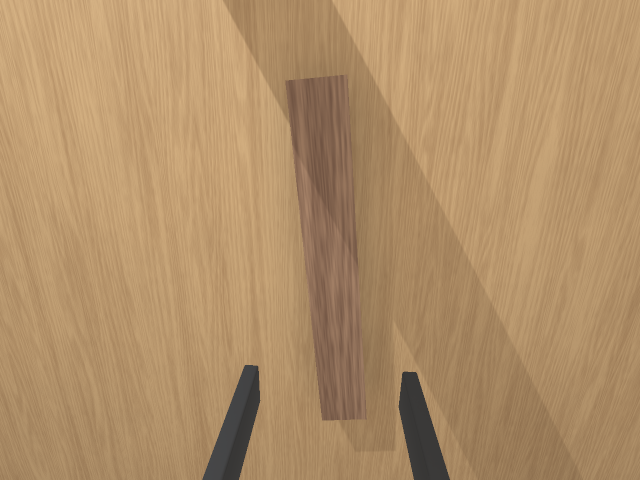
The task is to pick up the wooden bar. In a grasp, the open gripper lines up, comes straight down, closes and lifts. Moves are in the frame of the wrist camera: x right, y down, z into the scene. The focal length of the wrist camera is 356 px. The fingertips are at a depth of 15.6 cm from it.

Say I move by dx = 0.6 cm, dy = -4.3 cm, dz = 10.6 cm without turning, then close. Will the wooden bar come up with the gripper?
Yes
